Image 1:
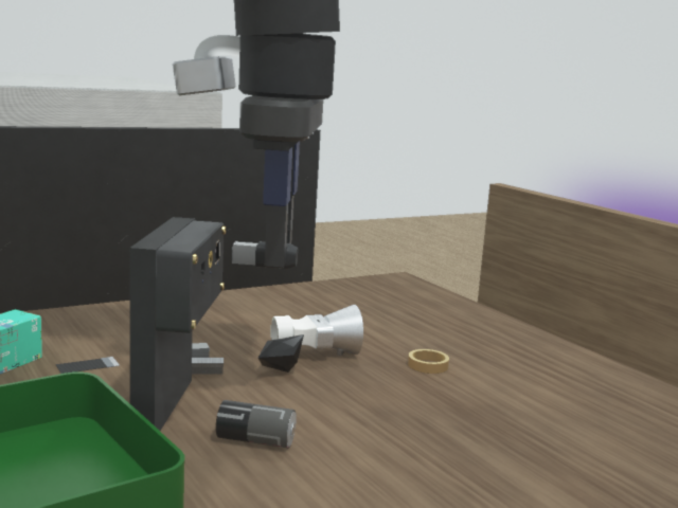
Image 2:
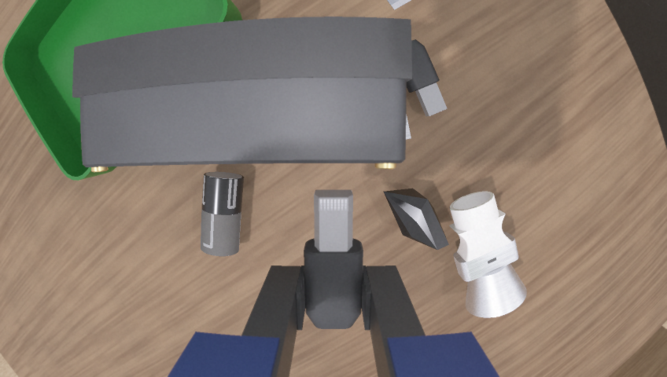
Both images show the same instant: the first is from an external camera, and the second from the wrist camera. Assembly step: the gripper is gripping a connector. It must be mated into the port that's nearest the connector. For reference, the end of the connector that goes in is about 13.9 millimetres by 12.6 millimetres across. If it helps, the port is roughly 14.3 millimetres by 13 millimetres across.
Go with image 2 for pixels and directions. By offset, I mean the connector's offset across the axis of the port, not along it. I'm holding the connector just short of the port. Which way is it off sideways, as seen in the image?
Right.

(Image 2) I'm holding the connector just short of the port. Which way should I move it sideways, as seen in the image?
Left.

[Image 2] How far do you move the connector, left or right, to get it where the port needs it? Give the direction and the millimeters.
2 mm left
